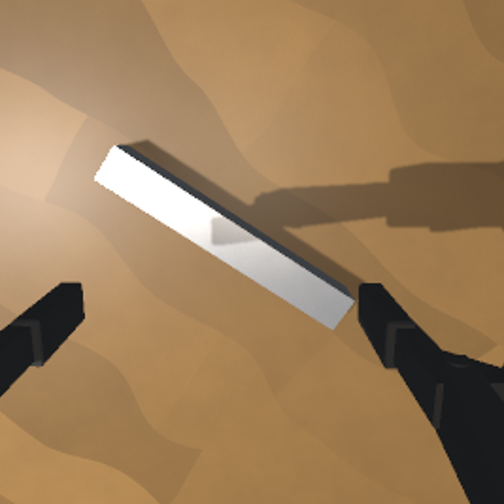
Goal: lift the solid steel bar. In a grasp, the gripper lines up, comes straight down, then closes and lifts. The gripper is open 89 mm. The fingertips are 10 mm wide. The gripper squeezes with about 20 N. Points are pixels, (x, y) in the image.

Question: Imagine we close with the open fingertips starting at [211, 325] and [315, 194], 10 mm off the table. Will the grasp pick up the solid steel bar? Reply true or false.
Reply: true
